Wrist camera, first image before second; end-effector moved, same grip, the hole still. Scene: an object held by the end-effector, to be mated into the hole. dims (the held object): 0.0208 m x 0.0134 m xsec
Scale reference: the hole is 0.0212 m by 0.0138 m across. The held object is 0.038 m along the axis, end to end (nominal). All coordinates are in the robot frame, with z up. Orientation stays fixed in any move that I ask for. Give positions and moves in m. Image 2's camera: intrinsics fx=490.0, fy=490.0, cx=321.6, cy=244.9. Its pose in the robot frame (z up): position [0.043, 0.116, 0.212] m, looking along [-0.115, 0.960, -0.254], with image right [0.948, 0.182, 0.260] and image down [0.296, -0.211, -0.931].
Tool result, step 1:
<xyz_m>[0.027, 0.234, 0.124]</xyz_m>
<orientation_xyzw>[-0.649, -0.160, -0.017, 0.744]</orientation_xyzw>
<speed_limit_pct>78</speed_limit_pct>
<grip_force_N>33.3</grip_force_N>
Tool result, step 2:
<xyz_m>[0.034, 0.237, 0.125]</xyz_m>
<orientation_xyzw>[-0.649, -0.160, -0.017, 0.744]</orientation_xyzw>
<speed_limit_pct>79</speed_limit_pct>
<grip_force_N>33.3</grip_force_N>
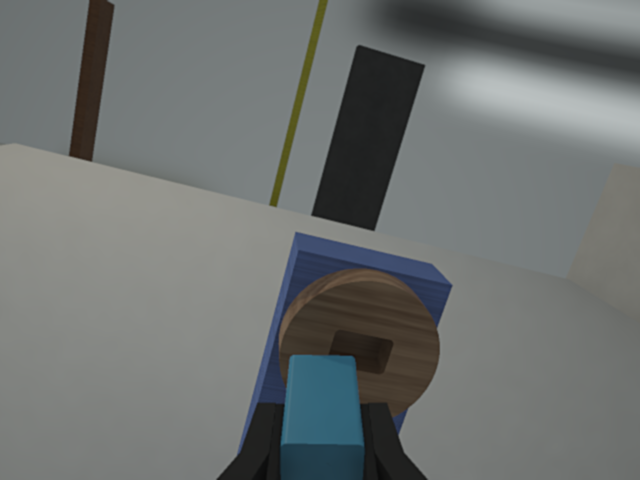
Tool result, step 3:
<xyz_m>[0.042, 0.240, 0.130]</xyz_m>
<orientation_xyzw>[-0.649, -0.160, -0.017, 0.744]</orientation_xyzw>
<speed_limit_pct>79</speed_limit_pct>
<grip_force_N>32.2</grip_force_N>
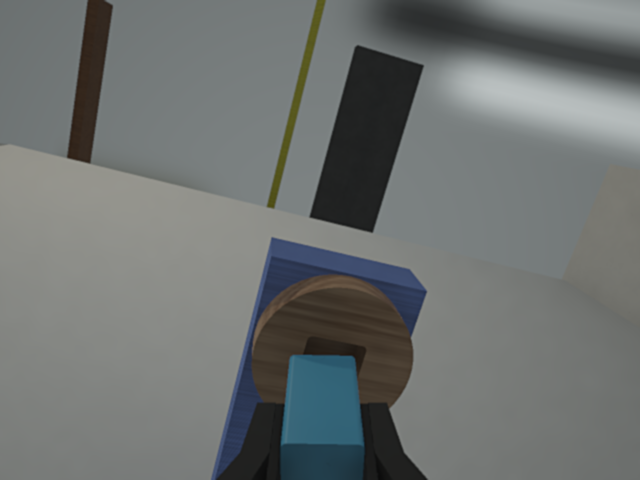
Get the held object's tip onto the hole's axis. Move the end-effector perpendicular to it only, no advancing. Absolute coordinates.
[0.047, 0.241, 0.130]
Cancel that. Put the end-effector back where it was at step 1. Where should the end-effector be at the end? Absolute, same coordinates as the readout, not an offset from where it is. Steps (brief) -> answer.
Now at [0.042, 0.240, 0.130]
Move by [-0.015, -0.006, -0.006]
x: 0.042 - 0.015 = 0.027
y: 0.240 - 0.006 = 0.234
z: 0.130 - 0.006 = 0.124
Answer: [0.027, 0.234, 0.124]
